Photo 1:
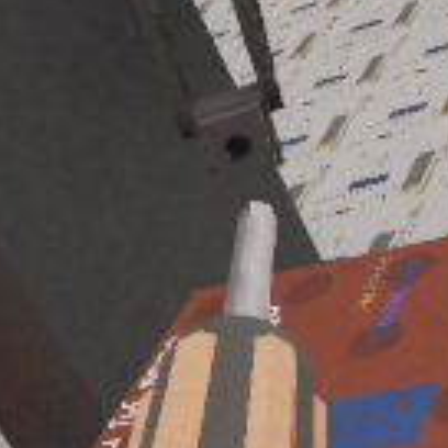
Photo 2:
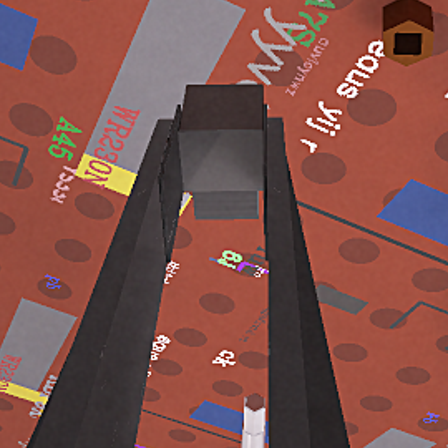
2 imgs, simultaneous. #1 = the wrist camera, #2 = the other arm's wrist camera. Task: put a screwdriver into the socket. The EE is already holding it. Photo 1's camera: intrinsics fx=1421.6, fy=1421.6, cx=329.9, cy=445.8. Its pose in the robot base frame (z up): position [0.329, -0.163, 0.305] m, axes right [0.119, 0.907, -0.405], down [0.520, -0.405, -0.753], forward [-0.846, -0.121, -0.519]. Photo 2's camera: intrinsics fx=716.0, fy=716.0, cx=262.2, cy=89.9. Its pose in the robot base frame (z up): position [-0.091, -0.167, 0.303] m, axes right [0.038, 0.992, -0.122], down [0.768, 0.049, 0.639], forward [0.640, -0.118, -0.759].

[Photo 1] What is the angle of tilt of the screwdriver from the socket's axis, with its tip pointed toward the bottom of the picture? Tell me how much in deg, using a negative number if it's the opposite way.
-1
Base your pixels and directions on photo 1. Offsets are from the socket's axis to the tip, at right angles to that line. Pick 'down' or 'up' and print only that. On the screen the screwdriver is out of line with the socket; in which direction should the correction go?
down
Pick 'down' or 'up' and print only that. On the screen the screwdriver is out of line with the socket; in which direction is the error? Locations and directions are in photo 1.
up
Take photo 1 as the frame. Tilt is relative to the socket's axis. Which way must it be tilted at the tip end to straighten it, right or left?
left
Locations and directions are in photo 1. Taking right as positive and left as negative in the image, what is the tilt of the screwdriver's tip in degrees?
3°
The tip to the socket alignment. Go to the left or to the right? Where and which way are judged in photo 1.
Left
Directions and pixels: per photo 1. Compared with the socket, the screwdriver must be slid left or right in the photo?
Left
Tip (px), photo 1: [257, 217]
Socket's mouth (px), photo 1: [238, 148]
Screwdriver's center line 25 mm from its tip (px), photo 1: [252, 261]
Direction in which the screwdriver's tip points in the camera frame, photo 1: [-0.01, -0.43, 0.90]
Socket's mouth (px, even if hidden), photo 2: [228, 197]
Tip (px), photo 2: [254, 402]
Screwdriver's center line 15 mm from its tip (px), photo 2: [253, 435]
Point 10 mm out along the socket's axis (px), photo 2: [230, 231]
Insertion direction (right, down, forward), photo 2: [-0.02, -0.85, -0.53]
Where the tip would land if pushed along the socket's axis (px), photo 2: [246, 203]
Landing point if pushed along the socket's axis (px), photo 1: [253, 134]
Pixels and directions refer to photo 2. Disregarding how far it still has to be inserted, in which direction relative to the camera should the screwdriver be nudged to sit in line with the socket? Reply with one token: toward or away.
away
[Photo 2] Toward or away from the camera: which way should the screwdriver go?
Away from the camera
